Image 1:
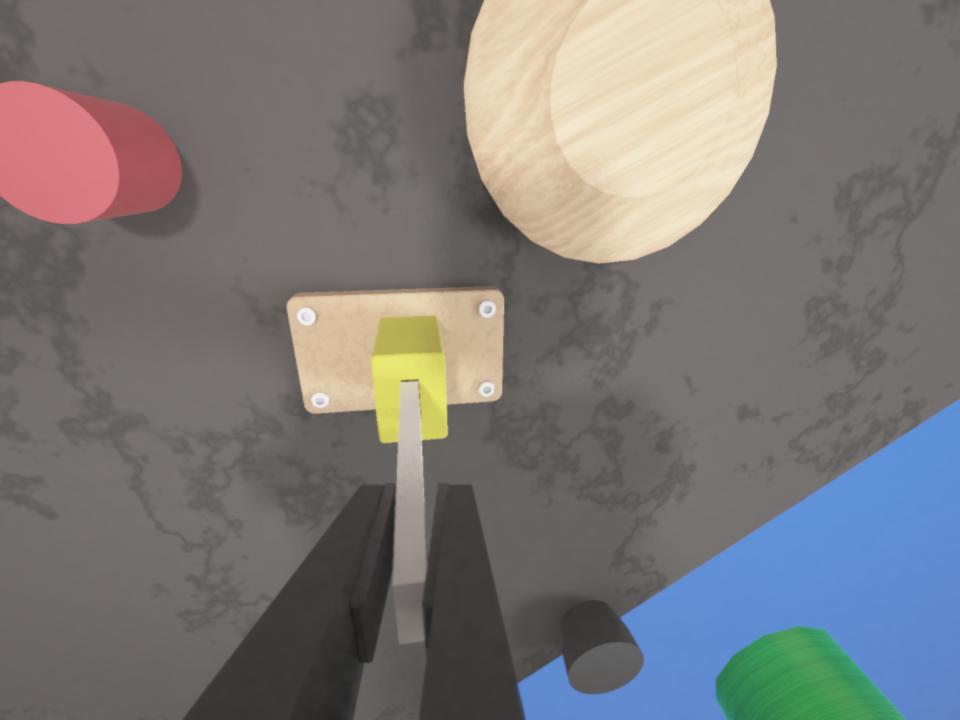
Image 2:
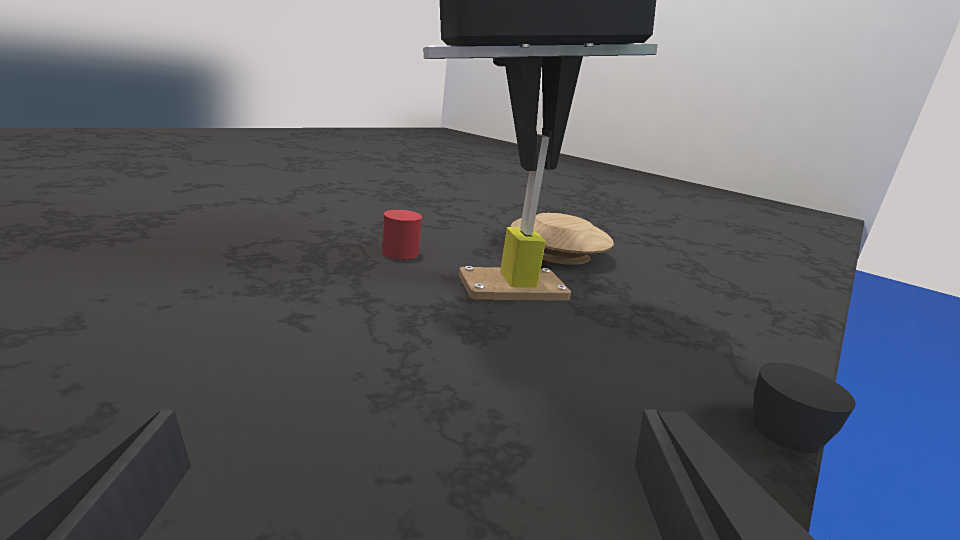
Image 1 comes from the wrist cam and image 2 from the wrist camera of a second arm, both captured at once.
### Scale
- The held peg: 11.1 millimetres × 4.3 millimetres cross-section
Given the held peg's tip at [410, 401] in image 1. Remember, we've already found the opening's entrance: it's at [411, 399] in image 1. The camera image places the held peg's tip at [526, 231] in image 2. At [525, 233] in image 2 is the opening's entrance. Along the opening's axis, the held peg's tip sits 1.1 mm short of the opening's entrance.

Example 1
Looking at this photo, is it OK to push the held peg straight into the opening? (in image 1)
Yes. It's lined up and straight, so guide it straight in.
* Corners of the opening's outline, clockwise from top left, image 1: [400, 380], [418, 378], [421, 418], [403, 420]
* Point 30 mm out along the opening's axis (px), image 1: [411, 474]
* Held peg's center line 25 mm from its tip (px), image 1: [411, 462]
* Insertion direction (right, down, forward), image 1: [-0.14, -0.39, 0.91]
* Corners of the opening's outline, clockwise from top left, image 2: [519, 230], [526, 230], [532, 236], [525, 236]
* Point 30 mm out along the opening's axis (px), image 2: [533, 185]
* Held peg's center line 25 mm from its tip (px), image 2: [532, 191]
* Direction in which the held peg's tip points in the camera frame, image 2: [-0.13, 0.92, 0.36]
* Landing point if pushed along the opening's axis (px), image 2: [525, 233]
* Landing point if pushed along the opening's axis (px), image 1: [410, 399]
